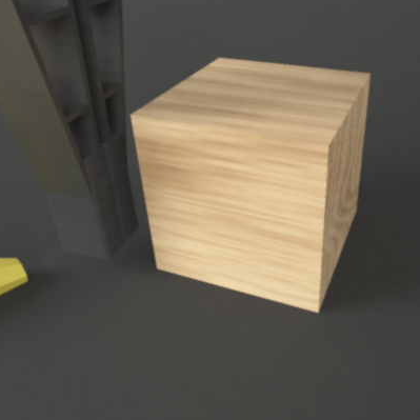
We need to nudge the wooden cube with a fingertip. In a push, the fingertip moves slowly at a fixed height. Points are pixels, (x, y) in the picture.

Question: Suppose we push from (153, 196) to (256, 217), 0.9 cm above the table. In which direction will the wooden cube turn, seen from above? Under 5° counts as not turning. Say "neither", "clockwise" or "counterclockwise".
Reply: neither
